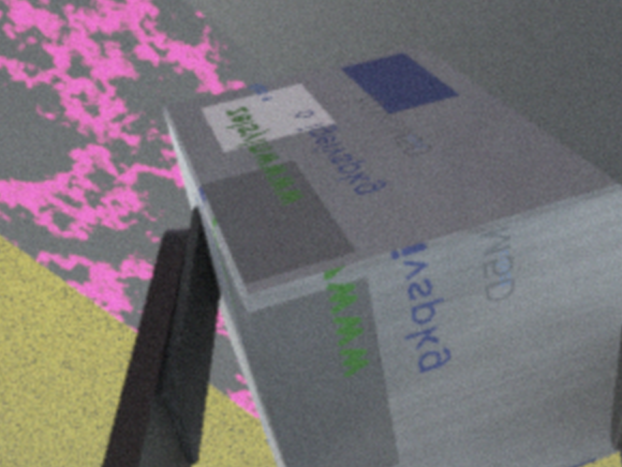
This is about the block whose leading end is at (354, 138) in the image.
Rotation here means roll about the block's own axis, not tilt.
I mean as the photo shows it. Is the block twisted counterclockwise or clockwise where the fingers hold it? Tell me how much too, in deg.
counterclockwise, 19°
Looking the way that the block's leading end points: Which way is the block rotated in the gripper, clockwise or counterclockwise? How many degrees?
clockwise, 19°
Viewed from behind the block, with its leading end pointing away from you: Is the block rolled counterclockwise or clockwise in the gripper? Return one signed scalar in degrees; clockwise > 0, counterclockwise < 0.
19
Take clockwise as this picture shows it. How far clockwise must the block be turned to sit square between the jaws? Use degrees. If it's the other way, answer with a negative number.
19
